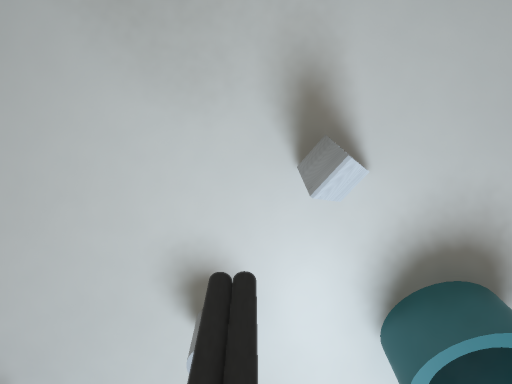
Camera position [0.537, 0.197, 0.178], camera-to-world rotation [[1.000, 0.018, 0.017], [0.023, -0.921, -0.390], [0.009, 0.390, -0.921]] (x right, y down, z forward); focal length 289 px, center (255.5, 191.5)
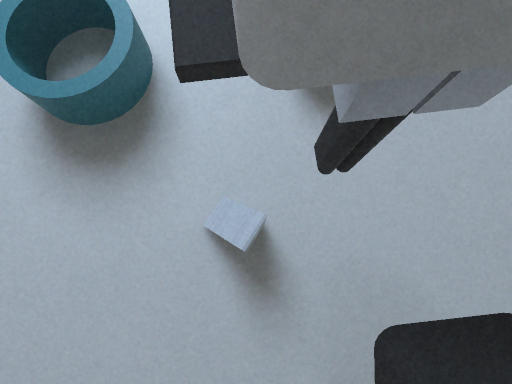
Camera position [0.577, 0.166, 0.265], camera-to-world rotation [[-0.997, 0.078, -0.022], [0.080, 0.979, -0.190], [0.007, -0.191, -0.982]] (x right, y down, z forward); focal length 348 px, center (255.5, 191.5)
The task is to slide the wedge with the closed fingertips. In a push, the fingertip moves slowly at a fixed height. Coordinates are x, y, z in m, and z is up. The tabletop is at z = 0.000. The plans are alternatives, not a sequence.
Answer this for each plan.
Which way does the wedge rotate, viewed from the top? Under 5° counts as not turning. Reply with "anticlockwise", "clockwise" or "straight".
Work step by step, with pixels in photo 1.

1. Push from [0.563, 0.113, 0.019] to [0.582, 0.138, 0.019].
Center of mass: [332, 171]
Path: [293, 216] to [327, 179]
The line of the push goes through the center of mass.
That leaves almost no lever to turn it.
Answer: straight

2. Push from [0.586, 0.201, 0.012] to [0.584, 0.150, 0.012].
Center of mass: [332, 171]
Path: [347, 63] to [332, 156]
Looking along the push, its line passes 0.001 m right of the center of mass.
The fingertip meets that side 33° from head-on, so it slides along it, and the force ends up right of the center of mass.
That turns it counterclockwise.
Answer: anticlockwise

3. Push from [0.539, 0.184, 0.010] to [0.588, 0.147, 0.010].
Center of mass: [332, 171]
Path: [256, 94] to [335, 159]
Looking along the push, its line passes 0.006 m left of the center of mass.
Pushing on the left turns it clockwise.
Answer: clockwise
